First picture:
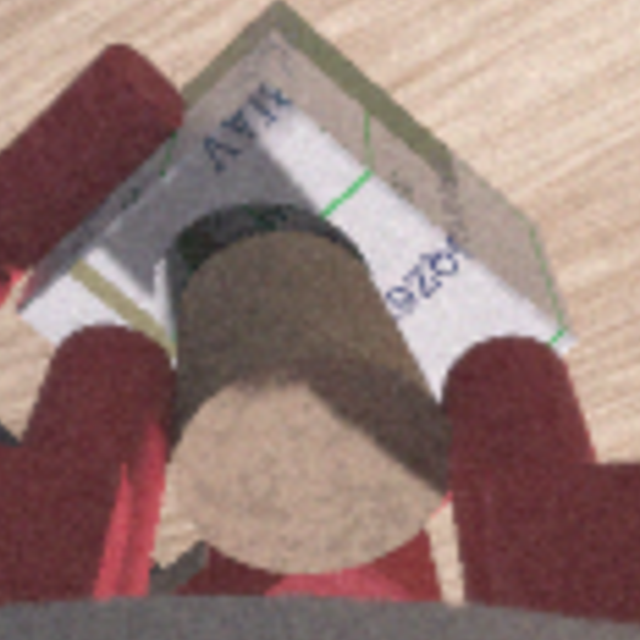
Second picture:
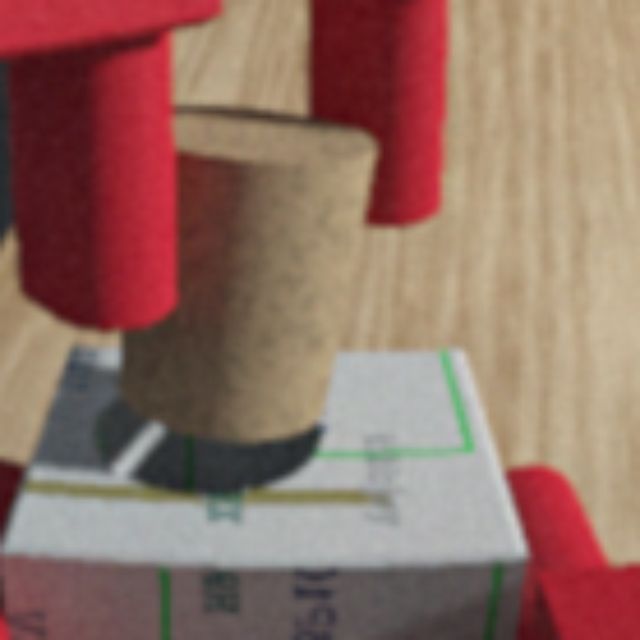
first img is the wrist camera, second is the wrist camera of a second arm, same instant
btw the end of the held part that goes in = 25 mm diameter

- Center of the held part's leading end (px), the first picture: (280,319)
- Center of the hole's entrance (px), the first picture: (264,298)
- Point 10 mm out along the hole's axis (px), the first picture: (260,339)
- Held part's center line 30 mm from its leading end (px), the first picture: (315,464)
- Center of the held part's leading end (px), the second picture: (222,393)
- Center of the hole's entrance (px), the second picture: (207,432)
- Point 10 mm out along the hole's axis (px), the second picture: (206,358)
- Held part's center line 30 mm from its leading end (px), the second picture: (250,142)
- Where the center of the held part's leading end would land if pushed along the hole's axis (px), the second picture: (222,427)
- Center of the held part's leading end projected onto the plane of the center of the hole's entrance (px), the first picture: (281,300)
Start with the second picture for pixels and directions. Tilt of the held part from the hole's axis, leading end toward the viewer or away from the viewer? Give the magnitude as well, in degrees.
Toward, 5.6°
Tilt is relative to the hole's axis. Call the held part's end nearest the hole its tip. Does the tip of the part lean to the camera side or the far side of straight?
It leans to the camera side, by 5.6°.
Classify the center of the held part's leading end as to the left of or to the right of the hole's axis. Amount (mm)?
Right, 2 mm
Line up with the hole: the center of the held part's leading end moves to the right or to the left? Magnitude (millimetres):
Left, 2 mm
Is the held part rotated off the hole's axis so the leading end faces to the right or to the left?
Left
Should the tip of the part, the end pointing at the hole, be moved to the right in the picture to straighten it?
Yes
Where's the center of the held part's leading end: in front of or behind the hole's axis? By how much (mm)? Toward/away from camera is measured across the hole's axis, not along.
Behind, 1 mm
